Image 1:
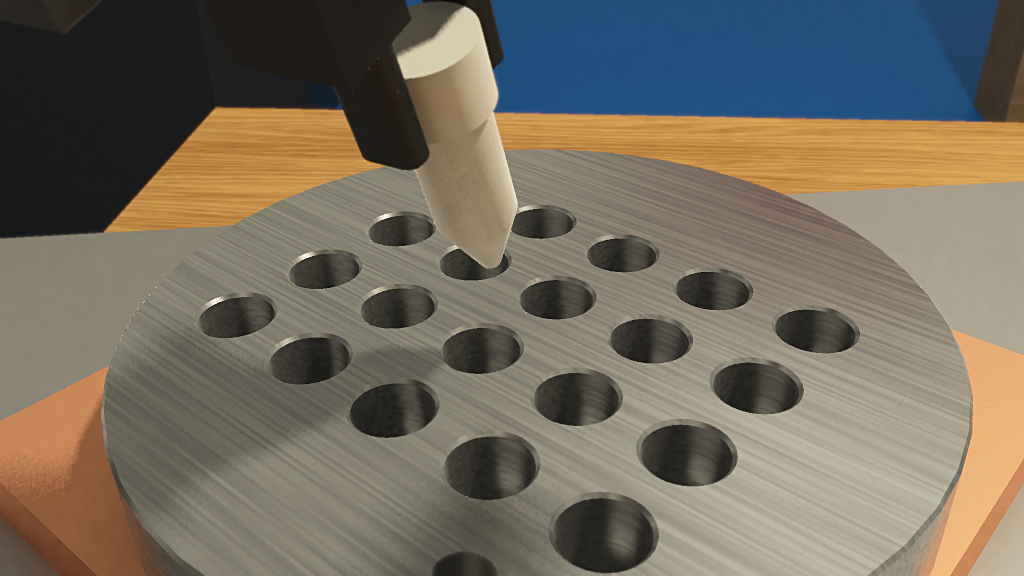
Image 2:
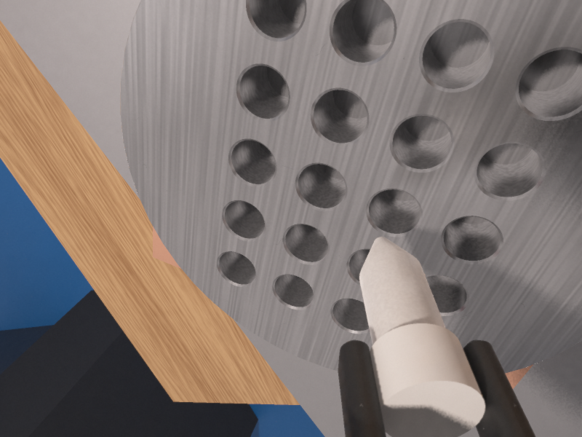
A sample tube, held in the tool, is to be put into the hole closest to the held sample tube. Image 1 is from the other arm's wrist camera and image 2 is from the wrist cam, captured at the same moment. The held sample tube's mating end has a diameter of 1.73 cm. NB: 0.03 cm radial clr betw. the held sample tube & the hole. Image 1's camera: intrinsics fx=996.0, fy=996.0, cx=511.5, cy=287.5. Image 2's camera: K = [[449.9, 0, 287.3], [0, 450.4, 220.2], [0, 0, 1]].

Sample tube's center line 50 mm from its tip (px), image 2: [421, 381]
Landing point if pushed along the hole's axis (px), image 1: [494, 350]
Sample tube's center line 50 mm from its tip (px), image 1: [431, 74]
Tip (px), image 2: [381, 242]
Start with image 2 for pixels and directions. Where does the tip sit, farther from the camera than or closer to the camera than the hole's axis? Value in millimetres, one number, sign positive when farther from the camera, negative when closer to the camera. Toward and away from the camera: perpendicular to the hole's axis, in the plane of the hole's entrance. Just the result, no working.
-3.2
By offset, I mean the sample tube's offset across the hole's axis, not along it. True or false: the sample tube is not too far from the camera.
True
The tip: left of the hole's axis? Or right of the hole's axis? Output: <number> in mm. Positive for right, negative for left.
-1.0
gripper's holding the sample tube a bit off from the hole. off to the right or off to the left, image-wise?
to the left
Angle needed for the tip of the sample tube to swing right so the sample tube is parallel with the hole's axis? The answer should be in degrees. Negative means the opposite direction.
20
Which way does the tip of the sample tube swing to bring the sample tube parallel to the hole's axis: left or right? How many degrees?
Right, 20°
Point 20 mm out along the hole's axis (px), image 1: [477, 271]
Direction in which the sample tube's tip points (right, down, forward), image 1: [0.19, 0.63, 0.75]
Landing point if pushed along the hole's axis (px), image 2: [393, 205]
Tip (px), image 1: [491, 260]
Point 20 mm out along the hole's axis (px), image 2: [383, 245]
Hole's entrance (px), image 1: [480, 347]
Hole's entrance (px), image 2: [393, 213]
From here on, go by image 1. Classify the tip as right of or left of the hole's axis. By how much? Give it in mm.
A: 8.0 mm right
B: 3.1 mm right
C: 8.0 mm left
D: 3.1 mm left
B
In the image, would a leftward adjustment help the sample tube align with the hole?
Yes
